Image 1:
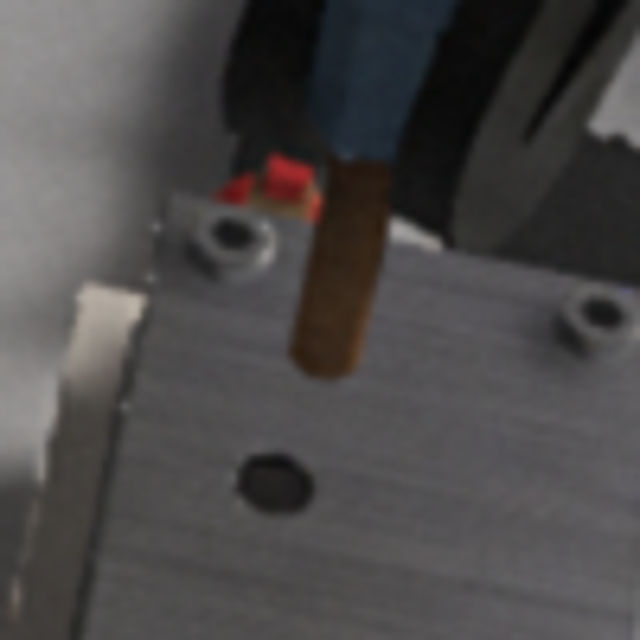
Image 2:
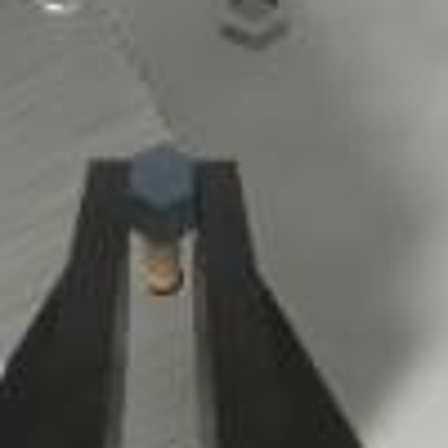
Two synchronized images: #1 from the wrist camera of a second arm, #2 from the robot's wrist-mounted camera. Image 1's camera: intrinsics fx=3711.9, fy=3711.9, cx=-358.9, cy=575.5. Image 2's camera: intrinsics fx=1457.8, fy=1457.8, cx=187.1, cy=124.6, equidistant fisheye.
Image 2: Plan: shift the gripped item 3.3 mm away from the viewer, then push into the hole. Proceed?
No. Swing the gripped item's top 4 degrees to the left, pivoting on its tip. Then make that move, and guide it straight in.
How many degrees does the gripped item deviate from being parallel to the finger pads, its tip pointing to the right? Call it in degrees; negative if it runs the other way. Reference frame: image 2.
0
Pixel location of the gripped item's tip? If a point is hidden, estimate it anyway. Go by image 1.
[324, 354]
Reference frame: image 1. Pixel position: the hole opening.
[273, 483]
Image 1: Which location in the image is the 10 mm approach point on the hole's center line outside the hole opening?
[302, 394]
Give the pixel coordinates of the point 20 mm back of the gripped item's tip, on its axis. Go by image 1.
[369, 146]
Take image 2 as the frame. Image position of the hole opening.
[163, 276]
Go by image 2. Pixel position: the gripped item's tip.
[161, 272]
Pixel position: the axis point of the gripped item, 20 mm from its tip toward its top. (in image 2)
[162, 220]
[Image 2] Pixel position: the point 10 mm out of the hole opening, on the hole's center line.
[158, 253]
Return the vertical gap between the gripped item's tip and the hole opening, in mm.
11.1 mm
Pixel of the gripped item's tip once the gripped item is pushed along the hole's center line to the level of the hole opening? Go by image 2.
[167, 297]
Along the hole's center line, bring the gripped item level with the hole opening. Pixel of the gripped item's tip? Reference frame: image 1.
[291, 453]
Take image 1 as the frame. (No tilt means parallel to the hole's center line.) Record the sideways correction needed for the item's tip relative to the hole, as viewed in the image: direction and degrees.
Left, 4°
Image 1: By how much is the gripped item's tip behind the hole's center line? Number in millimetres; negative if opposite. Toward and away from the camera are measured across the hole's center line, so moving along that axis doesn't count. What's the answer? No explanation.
3.2
